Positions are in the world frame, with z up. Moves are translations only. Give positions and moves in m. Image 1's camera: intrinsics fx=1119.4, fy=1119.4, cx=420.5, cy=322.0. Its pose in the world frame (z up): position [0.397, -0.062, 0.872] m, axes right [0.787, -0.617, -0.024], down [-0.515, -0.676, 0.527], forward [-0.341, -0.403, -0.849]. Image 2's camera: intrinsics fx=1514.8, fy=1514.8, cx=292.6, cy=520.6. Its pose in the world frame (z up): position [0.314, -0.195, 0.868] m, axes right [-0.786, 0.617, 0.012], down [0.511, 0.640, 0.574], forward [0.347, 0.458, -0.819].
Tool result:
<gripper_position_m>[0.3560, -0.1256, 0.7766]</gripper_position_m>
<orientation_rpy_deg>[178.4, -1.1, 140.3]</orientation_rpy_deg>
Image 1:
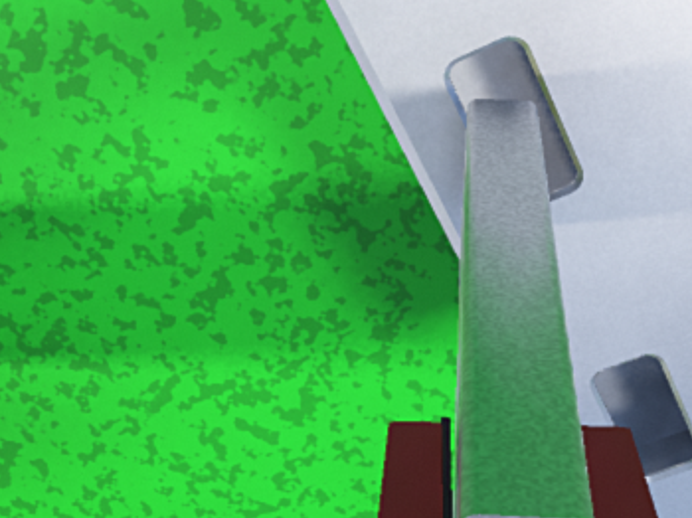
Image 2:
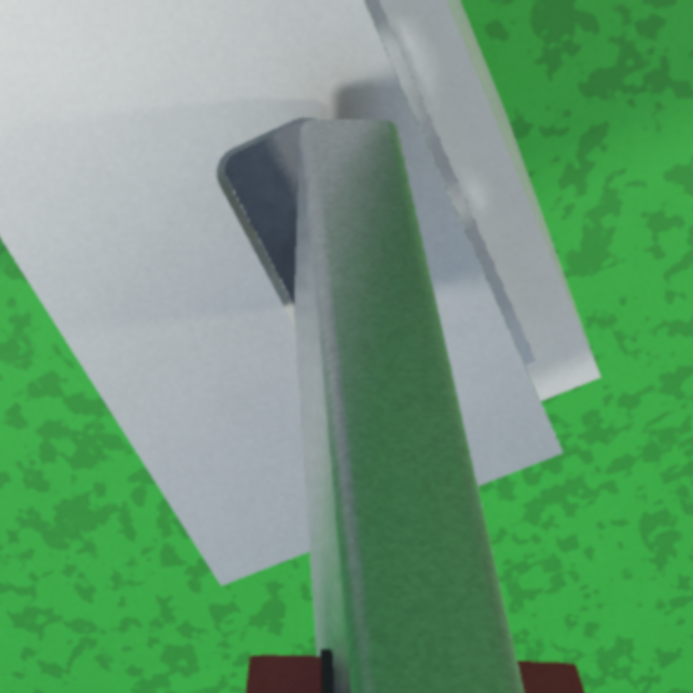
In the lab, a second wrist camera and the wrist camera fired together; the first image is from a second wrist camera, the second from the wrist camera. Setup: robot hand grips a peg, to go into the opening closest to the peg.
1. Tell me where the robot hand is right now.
[0.3560, -0.1256, 0.7766]
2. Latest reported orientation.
[178.4, -1.1, 140.3]
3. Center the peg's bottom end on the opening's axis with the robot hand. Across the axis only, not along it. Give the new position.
[0.3619, -0.1232, 0.7766]
